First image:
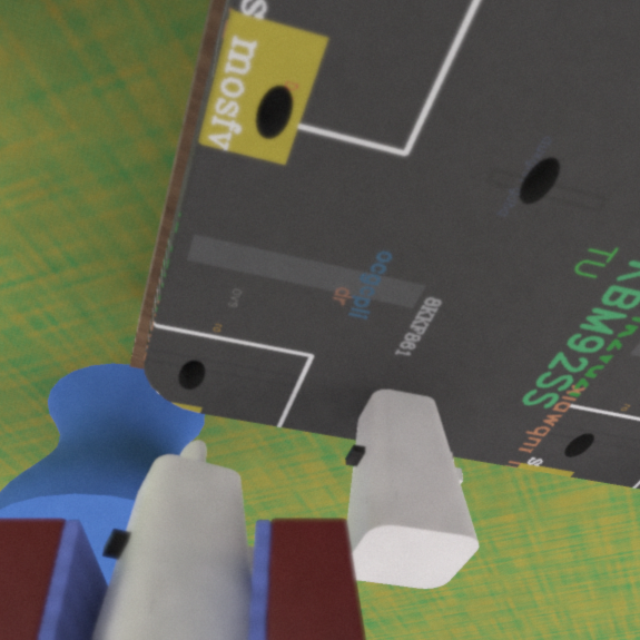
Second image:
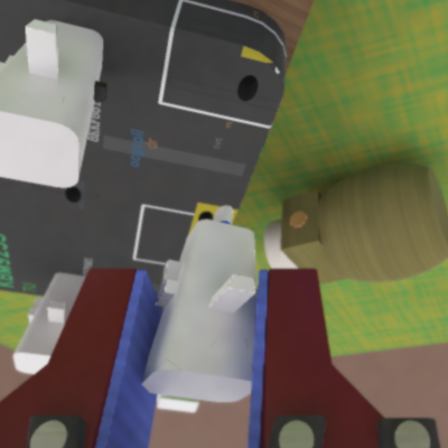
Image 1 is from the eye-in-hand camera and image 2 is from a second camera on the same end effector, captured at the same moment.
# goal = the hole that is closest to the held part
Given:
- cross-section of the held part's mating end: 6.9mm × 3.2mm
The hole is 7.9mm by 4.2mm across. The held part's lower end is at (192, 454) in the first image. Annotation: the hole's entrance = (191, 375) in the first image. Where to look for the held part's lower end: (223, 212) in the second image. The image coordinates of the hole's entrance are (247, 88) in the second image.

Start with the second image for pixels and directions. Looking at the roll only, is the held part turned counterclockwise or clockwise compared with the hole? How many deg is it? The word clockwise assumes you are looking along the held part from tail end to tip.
Clockwise, 8°
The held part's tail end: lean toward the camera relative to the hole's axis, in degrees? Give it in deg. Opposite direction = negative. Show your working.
Tip at (223, 212)
30 mm back along its center line: (201, 372)
If it were straight, that would be at (202, 367)
The difference has a component of 5.5 px away from the camera
At about 2.14 px/mm, that's 5.5 / 2.14 = 2.6 mm
Its tail end leans asin(2.6 / 30) = 5° that way, so its tip points toward the camera
Answer: -5
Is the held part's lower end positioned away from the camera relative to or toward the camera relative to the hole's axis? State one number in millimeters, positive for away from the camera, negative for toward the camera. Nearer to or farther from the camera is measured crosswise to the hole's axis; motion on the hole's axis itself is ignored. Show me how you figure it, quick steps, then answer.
The second image: tip at (223, 212), hole at (247, 88)
The first image: tip at (192, 454), hole at (191, 375)
Let g be the gap along the axis, d the offset away from the second image's camera, and s the offset to the right in the second image
s ≈ -1.6 mm
In the second image it looks 25.3 mm out along the axis: 0.68 g + 0.73 d + 0.01 s = 25.3
In the first image it looks 10.5 mm out along the axis: 0.78 g - 0.62 d + 0.01 s = 10.5
Solving: g = 23.6 mm, d = 12.7 mm
Answer: +12.7
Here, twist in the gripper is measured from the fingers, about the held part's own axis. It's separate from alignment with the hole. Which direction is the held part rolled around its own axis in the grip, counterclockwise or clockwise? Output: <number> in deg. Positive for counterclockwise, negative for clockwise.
-25
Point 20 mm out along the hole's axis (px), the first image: (178, 481)
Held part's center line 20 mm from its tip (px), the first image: (177, 592)
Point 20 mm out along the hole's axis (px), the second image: (238, 160)
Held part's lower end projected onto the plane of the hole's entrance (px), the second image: (235, 127)
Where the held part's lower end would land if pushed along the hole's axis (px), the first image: (207, 324)
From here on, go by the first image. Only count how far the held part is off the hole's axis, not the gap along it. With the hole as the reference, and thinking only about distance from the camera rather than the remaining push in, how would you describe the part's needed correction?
Further from the camera
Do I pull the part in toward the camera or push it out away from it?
Push it out away from the camera, 12.6 mm.
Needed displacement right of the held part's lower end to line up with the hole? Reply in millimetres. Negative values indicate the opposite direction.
-1.5
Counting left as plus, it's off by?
-1.5 mm
